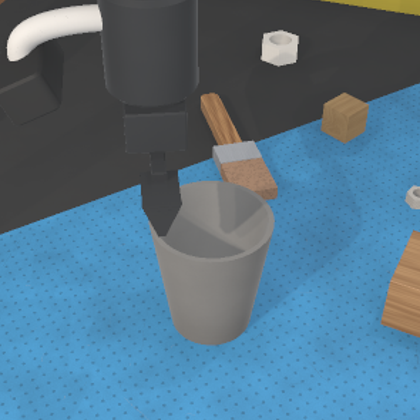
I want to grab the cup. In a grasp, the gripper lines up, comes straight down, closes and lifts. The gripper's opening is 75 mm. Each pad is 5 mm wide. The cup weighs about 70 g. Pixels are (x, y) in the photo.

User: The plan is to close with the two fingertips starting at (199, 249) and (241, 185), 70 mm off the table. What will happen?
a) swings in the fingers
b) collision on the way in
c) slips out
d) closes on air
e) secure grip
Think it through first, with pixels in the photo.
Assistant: Way in: clear.
The fingers overlap it by 22 mm from their tips.
Width at the pads: 5 mm
Once gripped, the pads press on it head-on.
Weight: about 70 g
Center of mass: (211, 272), 37 mm horizontally from the middle of where it's gripped
The pads can hold that.
Answer: e
